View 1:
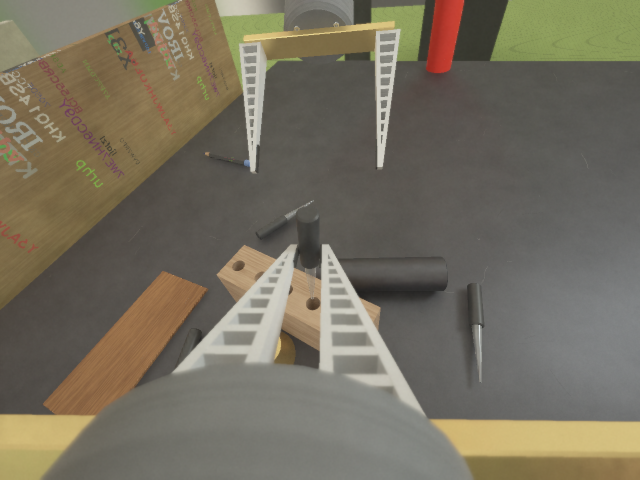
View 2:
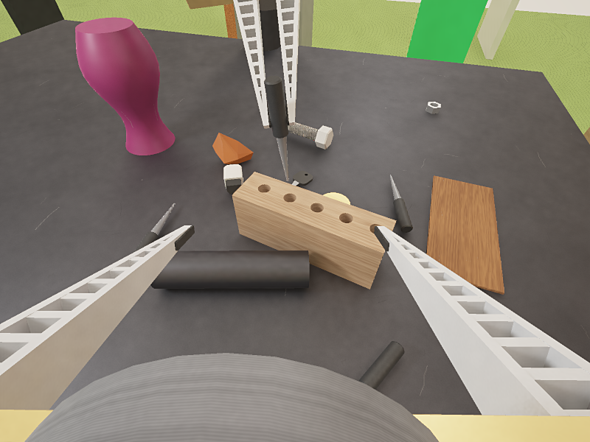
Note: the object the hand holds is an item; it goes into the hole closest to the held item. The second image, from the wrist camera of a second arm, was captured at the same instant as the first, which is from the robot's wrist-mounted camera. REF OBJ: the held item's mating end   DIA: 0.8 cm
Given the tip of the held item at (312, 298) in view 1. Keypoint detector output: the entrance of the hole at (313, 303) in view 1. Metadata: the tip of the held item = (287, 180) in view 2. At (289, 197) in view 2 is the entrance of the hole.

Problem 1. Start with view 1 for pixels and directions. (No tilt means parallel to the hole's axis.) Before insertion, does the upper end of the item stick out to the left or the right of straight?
right

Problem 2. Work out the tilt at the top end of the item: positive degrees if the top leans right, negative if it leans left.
+6.0°

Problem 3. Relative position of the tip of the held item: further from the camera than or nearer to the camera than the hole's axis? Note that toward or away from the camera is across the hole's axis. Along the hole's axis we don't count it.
nearer

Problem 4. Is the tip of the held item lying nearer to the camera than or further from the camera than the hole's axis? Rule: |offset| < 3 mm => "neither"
nearer

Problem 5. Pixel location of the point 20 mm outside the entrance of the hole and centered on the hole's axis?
(309, 290)

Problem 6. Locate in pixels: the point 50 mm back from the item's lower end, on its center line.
(309, 257)

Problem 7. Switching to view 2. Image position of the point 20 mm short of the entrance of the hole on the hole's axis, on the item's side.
(289, 180)

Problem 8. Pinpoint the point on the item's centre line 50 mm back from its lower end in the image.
(280, 129)

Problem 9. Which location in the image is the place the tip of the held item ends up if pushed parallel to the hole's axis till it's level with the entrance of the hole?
(287, 194)

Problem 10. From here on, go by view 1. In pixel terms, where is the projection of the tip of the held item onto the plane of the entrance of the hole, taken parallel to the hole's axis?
(315, 308)

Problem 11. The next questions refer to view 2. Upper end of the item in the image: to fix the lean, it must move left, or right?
right

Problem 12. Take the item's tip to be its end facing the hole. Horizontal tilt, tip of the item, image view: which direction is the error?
Right
